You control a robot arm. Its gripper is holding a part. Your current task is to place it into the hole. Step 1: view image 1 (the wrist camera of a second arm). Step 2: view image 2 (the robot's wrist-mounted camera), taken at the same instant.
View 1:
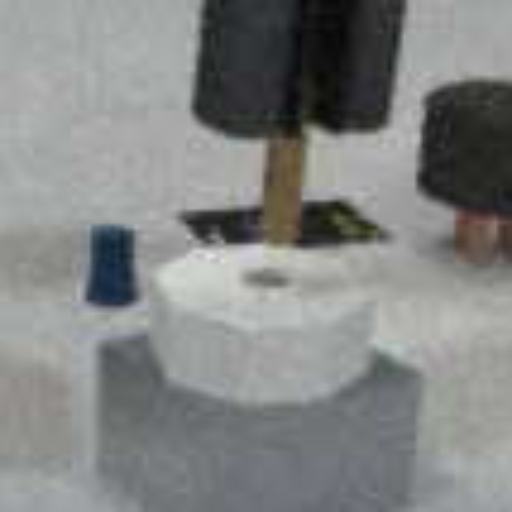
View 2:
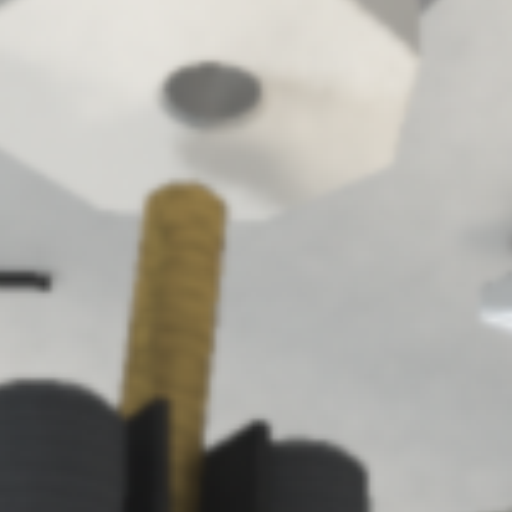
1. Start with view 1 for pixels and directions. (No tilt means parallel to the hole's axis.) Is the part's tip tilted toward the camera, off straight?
No.

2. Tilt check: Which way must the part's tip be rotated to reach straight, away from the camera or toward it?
The tip must be rotated 4° toward the camera.

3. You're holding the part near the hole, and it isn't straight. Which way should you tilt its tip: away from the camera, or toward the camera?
toward

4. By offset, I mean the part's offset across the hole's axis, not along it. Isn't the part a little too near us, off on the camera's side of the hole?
Yes

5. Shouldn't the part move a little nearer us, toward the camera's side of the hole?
No

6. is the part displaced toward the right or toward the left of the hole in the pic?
toward the right

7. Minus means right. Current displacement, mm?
-2.1 mm
